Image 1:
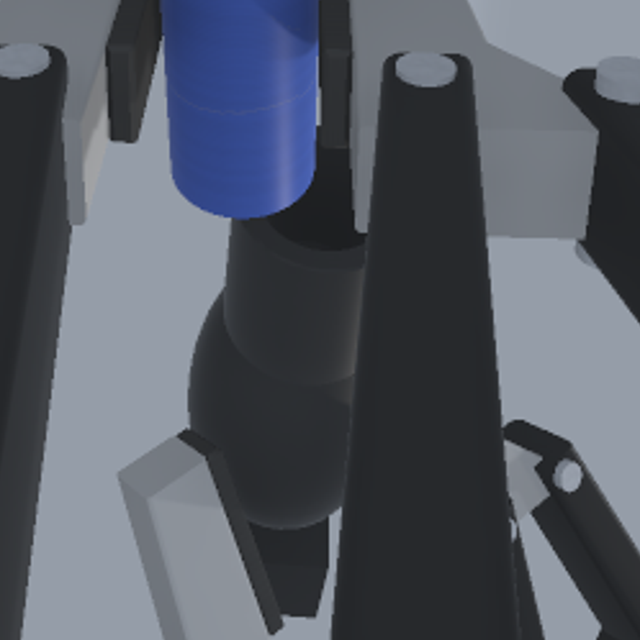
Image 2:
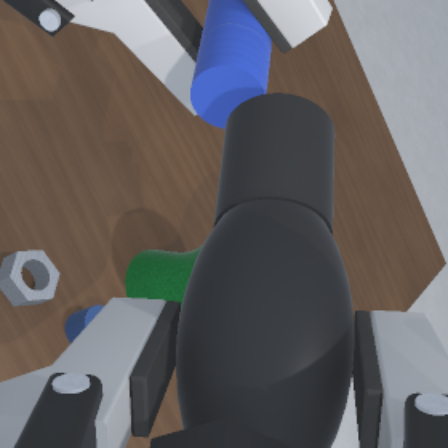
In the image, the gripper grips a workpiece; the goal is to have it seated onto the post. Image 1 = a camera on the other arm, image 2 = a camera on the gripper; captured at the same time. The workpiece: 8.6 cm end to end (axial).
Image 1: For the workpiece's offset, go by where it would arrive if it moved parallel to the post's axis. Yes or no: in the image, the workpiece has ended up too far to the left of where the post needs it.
No
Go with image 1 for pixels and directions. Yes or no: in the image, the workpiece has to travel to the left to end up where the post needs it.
Yes
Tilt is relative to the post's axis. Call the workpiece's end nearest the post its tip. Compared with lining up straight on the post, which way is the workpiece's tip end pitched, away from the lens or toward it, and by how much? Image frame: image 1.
Toward the lens, 6°
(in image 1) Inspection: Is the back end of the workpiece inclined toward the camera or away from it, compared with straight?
The back end is inclined 6° away from the camera.
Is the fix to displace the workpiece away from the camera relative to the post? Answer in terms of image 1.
No
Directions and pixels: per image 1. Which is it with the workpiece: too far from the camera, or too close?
Too far from the camera, 7 mm.
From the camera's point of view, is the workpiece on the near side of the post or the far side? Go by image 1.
The far side.
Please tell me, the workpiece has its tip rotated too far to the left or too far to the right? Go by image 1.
Too far to the right.
